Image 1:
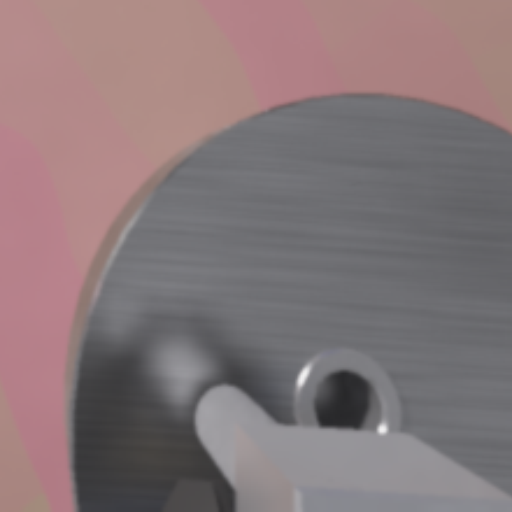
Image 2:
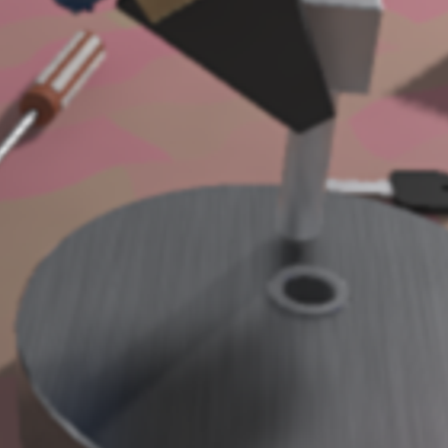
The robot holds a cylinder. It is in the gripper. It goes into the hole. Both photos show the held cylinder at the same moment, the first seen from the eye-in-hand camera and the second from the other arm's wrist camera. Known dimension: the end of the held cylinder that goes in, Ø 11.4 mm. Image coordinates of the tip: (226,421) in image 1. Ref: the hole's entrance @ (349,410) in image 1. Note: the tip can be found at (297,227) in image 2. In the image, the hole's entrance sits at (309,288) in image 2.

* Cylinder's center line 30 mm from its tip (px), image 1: (285,488)
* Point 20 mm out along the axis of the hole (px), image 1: (405,447)
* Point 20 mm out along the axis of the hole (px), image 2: (319,217)
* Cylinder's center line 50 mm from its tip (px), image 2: (322,43)
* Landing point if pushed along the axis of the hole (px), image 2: (296,234)
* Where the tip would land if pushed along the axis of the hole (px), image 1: (223,417)
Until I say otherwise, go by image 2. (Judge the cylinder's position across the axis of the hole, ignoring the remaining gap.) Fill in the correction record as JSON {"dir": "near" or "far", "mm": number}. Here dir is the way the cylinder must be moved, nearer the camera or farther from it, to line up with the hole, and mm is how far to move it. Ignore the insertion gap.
{"dir": "near", "mm": 23.3}
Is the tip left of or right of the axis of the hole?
Left
